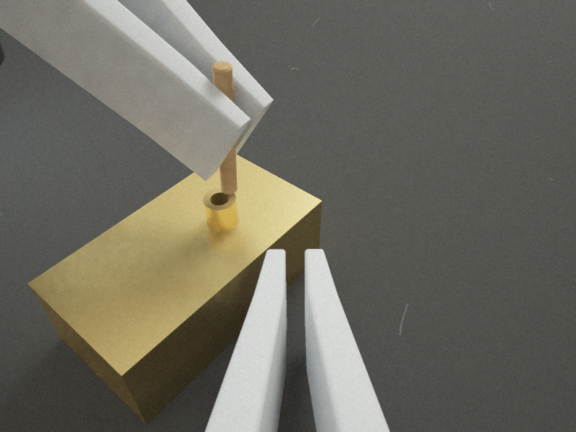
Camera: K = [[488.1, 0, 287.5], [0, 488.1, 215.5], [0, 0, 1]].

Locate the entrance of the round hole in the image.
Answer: (219, 198)
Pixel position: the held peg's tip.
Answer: (229, 189)
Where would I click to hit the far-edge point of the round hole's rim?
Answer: (218, 192)
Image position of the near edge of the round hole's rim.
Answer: (220, 205)
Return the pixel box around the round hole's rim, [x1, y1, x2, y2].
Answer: [210, 192, 229, 205]
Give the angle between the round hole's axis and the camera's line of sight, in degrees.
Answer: 48°
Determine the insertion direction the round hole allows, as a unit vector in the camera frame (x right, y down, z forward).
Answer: [0.01, 0.71, 0.71]
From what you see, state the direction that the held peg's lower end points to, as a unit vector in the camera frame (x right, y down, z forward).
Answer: [-0.04, 0.69, 0.73]
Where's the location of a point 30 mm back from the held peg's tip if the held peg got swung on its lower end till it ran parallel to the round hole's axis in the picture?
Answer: (216, 88)
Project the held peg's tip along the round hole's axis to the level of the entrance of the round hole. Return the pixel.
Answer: (229, 190)
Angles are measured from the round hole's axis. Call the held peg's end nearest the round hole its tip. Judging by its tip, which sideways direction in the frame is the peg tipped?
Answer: Left
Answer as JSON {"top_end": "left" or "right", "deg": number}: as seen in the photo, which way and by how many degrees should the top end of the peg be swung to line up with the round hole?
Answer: {"top_end": "left", "deg": 3}
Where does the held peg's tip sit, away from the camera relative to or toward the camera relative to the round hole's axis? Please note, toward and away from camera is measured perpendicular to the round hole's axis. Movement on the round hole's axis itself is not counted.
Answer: away
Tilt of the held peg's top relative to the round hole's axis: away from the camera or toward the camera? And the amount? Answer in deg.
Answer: toward, 2°
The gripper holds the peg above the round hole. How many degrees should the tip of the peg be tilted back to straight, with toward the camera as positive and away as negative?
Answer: +2°
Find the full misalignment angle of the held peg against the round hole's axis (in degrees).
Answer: 3°
